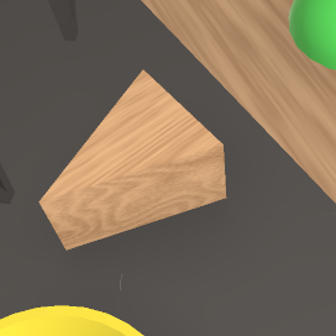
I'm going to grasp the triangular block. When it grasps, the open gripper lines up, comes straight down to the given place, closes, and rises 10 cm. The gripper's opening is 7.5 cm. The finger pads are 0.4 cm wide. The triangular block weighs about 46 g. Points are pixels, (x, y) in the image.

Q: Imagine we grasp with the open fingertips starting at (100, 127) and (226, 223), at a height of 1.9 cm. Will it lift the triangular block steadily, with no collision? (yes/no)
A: yes
